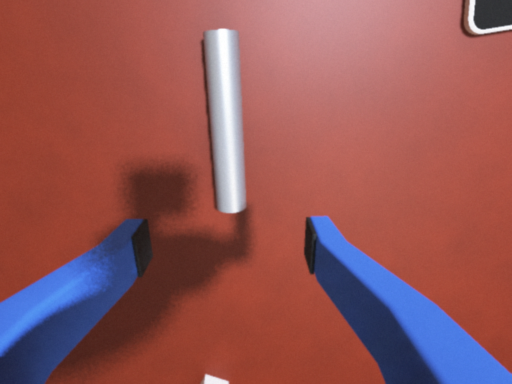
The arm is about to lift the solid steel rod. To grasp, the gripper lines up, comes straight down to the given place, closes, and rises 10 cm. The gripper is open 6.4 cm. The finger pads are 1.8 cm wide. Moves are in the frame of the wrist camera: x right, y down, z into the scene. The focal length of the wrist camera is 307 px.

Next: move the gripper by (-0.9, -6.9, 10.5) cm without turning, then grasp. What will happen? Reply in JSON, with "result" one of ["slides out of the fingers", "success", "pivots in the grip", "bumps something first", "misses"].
{"result": "success"}
